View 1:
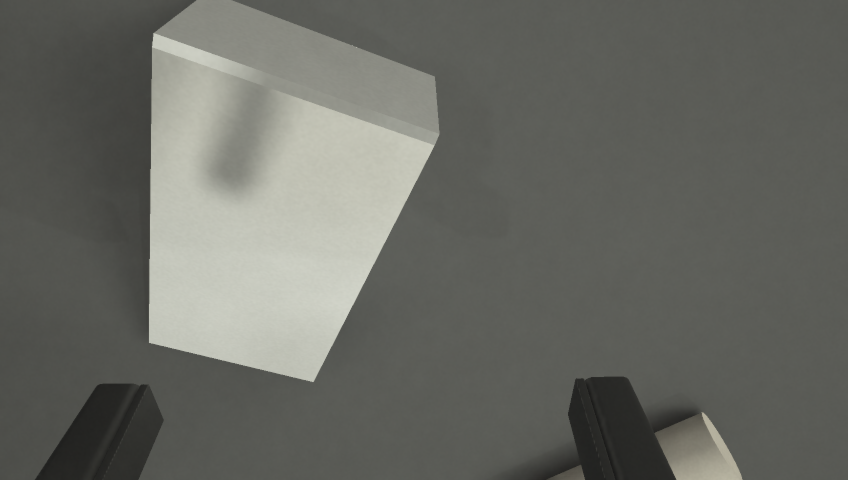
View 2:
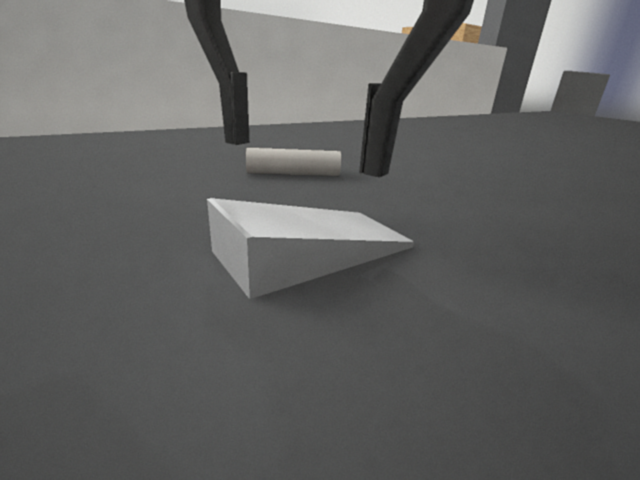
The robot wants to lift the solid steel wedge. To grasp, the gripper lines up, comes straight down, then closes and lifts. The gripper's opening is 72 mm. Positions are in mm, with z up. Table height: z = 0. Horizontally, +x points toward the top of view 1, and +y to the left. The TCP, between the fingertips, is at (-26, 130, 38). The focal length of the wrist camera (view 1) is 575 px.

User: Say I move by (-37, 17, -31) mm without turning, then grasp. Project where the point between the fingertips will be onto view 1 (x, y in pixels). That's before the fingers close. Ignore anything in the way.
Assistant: (315, 396)

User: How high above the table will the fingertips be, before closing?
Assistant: 7 mm

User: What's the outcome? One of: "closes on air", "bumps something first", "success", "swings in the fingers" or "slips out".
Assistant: closes on air

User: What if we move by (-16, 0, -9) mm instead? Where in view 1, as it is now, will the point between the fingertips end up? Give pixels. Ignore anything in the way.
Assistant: (372, 415)

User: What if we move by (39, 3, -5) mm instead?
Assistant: (330, 189)

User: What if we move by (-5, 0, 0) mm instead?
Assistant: (366, 416)

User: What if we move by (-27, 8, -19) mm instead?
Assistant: (342, 407)

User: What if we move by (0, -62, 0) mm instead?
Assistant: (718, 395)

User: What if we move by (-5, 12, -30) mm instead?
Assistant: (320, 303)
